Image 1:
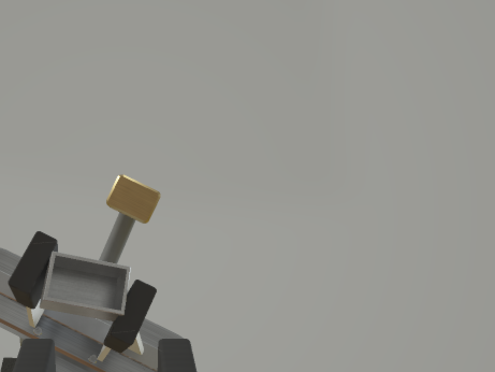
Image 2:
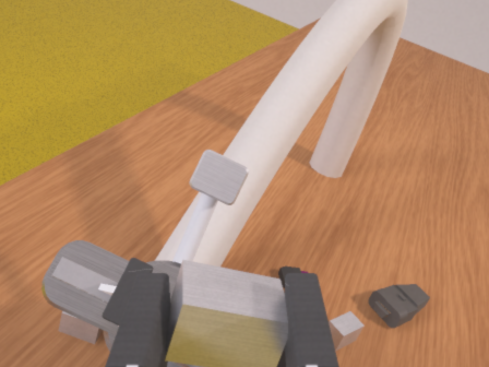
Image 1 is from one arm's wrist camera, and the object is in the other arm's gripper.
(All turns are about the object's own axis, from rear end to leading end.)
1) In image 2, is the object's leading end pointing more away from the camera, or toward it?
Away

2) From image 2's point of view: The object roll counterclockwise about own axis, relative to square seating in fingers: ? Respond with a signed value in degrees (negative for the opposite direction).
-17

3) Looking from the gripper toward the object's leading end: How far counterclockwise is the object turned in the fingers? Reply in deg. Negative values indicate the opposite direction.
-17

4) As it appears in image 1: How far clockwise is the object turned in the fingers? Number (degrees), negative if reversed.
-17
